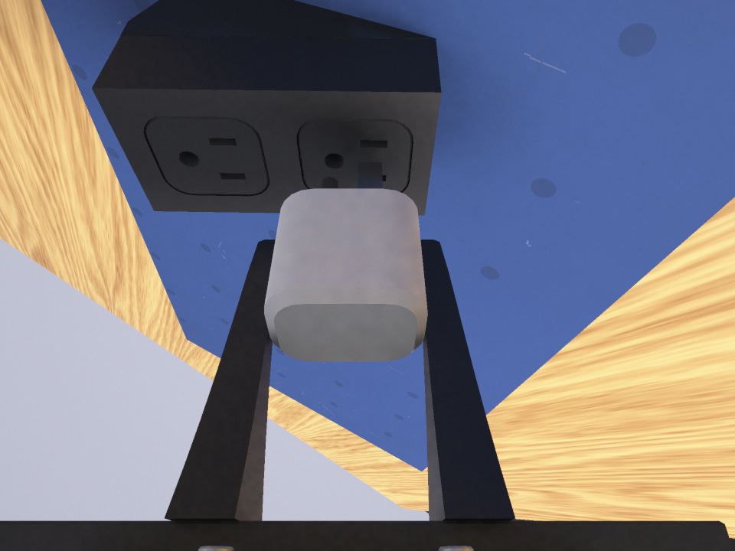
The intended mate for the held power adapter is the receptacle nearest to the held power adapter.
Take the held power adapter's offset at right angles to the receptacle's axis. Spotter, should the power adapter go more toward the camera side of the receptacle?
Yes
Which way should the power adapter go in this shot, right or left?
It should go right.
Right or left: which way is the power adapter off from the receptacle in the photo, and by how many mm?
Left, 0.8 mm
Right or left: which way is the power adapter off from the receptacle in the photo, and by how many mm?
Left, 0.8 mm
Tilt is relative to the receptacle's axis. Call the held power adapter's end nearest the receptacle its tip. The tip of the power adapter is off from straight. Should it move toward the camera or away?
toward
